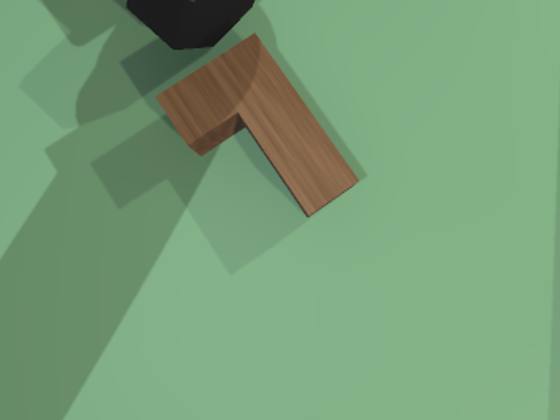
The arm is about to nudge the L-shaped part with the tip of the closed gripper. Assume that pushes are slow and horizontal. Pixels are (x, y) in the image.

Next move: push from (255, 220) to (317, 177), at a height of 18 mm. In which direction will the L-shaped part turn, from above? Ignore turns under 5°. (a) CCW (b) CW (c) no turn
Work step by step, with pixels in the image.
In the image, it goes mostly right.
The center of mass is at (262, 125).
The push's line passes below the center of mass.
Pushing right, below the center of mass, turns it counterclockwise.
Answer: a
